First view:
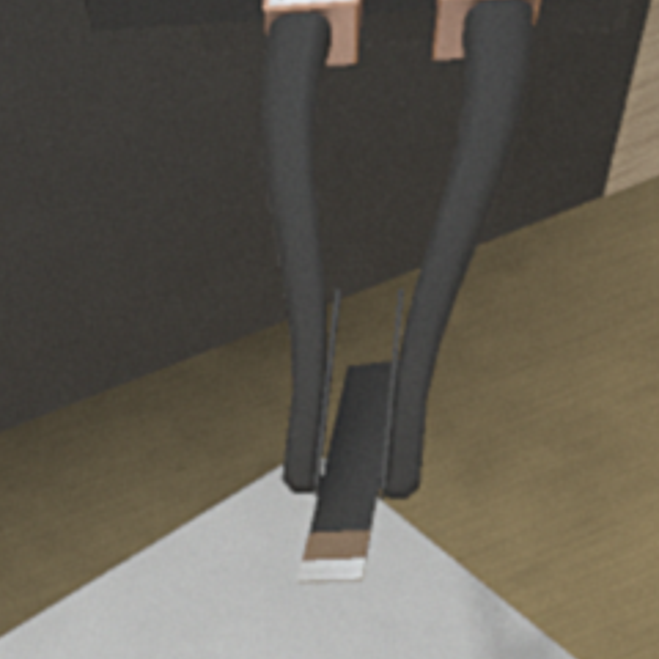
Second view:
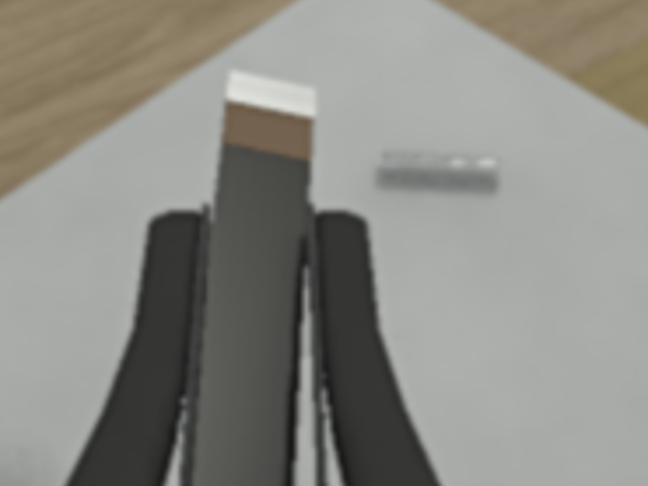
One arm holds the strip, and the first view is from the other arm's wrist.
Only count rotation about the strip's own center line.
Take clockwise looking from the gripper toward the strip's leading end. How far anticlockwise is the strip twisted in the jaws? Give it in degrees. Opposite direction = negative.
-13.4
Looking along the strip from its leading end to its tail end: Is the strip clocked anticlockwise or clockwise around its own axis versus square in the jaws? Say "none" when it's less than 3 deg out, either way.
anticlockwise
